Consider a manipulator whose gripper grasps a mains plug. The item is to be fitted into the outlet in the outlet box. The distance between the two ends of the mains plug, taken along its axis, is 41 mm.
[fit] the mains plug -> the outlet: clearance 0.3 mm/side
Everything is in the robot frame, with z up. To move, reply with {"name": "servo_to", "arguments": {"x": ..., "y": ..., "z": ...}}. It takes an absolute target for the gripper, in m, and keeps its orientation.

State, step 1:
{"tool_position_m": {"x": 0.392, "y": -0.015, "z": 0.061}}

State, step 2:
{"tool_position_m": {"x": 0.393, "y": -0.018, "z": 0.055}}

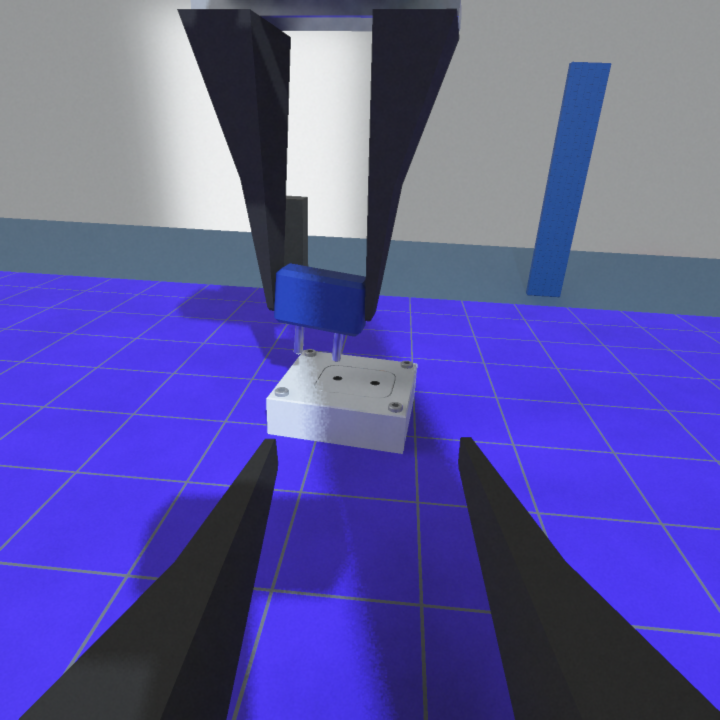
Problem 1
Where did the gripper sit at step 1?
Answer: {"x": 0.392, "y": -0.015, "z": 0.061}
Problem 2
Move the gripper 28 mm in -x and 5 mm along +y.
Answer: {"name": "servo_to", "arguments": {"x": 0.365, "y": -0.013, "z": 0.055}}
